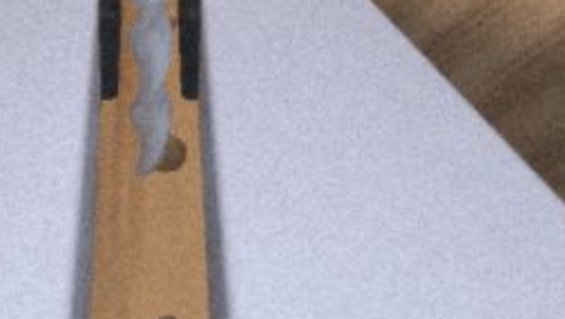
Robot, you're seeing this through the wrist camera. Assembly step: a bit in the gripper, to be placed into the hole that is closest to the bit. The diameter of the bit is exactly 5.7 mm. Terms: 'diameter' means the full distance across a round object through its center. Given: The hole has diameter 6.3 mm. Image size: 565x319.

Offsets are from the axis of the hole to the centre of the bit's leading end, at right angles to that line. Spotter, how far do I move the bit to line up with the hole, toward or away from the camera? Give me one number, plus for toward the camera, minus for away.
-7 mm

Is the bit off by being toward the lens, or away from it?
Toward the lens, 7 mm.
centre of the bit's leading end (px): [149, 162]
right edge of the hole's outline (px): [186, 153]
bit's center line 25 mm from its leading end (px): [149, 36]
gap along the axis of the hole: 7 mm
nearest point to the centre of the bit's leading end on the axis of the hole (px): [166, 120]
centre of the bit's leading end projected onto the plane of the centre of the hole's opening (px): [149, 194]
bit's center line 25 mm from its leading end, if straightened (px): [149, 36]
